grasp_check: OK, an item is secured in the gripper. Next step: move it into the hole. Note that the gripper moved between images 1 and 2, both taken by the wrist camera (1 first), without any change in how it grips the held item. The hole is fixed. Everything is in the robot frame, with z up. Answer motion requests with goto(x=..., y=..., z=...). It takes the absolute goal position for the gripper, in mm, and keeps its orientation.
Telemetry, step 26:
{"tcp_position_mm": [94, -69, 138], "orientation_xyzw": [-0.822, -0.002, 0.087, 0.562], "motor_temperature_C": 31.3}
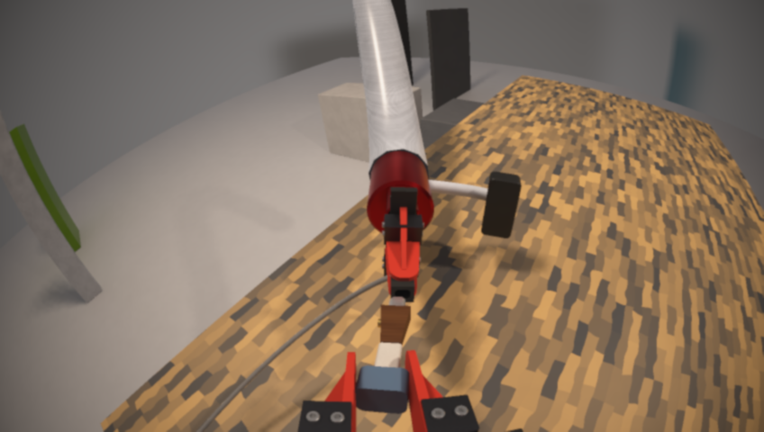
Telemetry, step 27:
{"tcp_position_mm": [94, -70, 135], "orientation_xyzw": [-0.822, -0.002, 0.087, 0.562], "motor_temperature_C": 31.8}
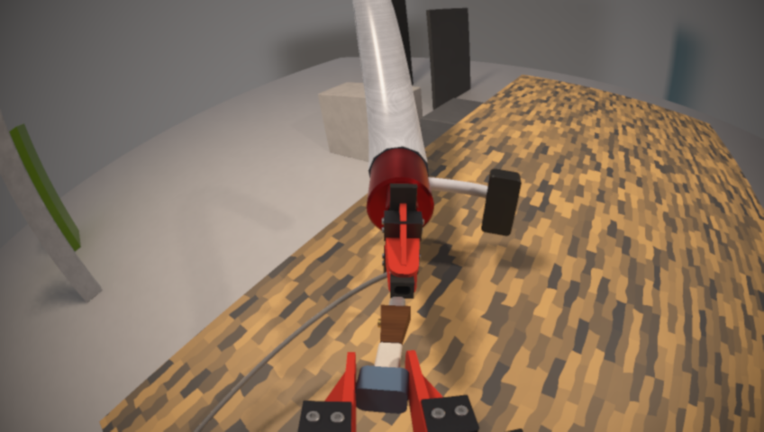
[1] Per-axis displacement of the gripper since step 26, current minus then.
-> [0, -1, -3]
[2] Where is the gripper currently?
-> [94, -70, 135]
